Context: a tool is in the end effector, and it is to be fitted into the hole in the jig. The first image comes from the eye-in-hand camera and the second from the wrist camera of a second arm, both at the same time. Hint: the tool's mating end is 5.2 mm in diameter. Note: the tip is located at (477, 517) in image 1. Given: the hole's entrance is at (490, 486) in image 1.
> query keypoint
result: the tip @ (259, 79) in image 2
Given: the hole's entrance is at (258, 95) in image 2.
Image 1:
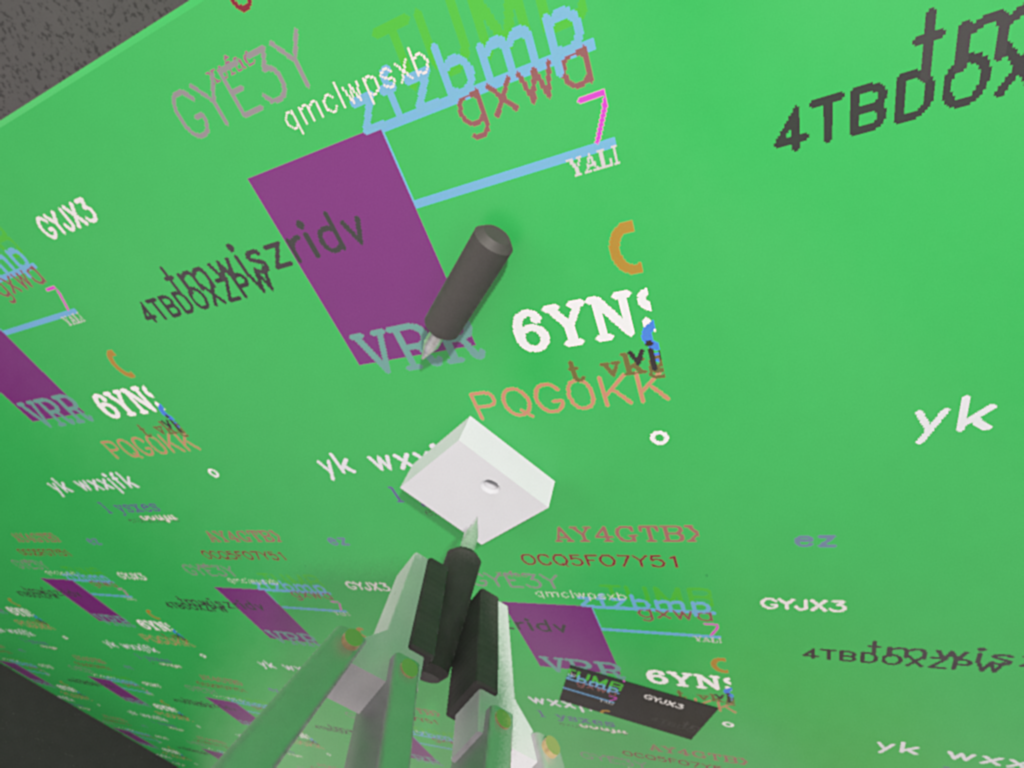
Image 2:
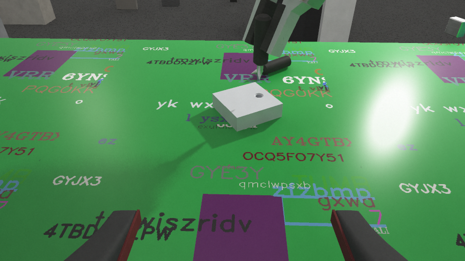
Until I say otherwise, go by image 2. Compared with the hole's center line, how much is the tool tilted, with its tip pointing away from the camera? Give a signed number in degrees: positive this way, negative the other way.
+3

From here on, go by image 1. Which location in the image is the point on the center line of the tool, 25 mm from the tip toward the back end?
(456, 580)

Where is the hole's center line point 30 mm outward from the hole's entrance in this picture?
(466, 552)

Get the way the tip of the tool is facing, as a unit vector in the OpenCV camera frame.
[0.22, -0.64, 0.74]

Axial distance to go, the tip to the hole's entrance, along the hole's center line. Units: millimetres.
15.3 mm

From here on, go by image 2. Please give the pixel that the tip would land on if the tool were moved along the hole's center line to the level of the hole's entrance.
(258, 94)

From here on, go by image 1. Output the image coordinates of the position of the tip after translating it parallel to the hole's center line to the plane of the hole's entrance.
(488, 485)
